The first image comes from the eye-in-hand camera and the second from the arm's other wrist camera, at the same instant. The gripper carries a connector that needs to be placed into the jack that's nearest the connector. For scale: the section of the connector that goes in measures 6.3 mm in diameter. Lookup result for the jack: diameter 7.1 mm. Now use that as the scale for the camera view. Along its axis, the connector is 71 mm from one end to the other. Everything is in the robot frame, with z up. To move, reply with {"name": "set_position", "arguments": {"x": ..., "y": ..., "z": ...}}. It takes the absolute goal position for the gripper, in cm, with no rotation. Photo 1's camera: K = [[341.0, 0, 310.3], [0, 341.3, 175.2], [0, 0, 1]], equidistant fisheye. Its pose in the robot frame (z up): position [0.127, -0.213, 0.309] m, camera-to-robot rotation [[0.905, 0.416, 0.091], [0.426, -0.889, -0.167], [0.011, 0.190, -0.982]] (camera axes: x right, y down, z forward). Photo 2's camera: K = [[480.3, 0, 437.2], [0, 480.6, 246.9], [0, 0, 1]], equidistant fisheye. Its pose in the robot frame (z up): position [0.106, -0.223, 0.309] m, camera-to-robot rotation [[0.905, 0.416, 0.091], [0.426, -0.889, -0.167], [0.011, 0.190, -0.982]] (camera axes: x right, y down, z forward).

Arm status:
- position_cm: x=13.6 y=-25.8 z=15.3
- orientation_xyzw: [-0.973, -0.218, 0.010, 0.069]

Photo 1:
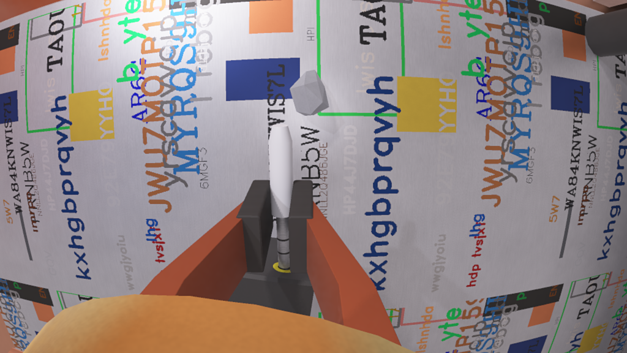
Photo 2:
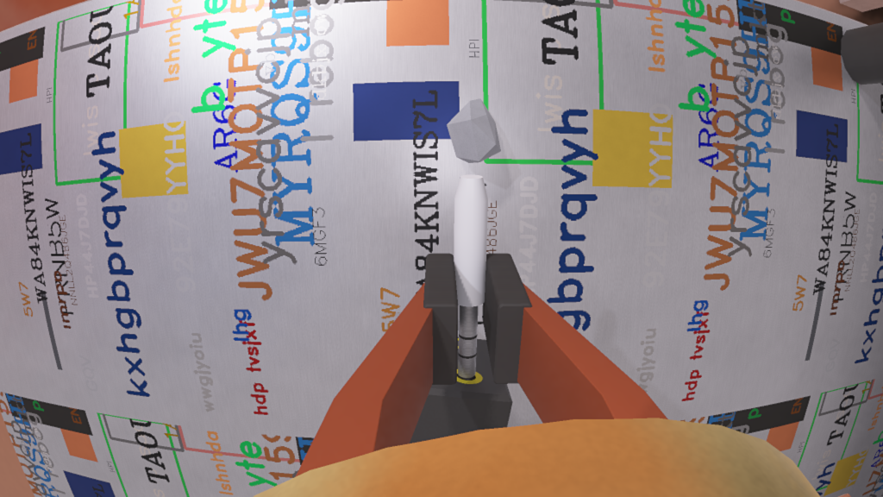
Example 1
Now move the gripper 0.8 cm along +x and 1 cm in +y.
{"name": "set_position", "arguments": {"x": 14.4, "y": -24.8, "z": 15.3}}
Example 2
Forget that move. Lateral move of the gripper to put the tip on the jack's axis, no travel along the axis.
{"name": "set_position", "arguments": {"x": 13.6, "y": -25.8, "z": 15.3}}
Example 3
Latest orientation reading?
[-0.973, -0.218, 0.010, 0.069]
